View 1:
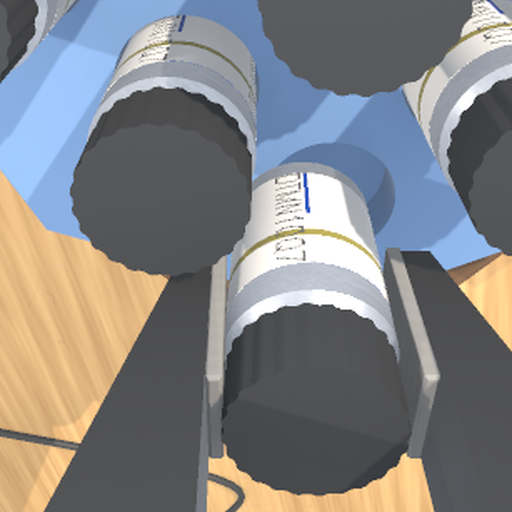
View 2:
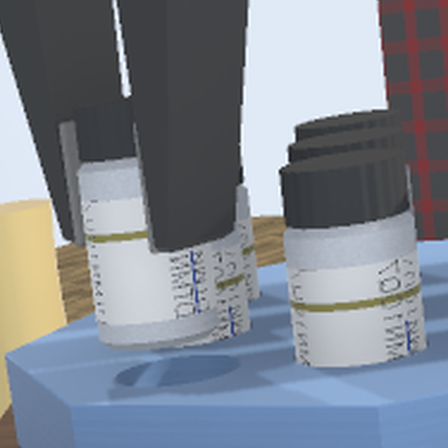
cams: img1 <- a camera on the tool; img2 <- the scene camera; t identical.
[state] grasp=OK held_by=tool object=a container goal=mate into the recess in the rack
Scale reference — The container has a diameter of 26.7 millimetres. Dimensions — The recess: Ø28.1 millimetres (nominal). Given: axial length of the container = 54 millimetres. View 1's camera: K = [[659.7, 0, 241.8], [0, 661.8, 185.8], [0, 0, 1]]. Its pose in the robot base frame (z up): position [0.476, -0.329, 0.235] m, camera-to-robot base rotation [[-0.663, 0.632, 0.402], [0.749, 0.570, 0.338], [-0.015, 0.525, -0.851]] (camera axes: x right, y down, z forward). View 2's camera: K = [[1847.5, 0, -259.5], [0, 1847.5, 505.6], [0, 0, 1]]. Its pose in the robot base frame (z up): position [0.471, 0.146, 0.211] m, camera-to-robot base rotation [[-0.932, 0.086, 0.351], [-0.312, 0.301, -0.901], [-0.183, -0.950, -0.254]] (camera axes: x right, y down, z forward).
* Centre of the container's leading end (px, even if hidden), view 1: [301, 215]
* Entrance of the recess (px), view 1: [328, 201]
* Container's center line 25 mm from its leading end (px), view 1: [306, 294]
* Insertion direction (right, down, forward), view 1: [0.02, -0.52, 0.85]
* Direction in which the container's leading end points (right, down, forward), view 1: [0.04, -0.50, 0.86]
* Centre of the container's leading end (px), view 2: [160, 339]
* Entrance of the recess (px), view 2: [177, 370]
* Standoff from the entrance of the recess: 0.6 cm
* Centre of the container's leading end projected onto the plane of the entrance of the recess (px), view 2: [163, 366]
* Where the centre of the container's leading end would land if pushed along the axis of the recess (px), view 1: [299, 198]
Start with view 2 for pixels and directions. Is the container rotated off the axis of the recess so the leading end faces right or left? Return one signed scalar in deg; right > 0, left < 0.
0
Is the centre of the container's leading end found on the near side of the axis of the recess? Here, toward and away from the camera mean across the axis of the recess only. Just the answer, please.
No
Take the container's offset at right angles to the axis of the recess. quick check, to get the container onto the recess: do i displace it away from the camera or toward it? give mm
toward the camera, 6 mm
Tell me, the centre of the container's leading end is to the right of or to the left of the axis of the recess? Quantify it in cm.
0.3 cm left
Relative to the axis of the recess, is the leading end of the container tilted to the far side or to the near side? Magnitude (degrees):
2 deg to the near side
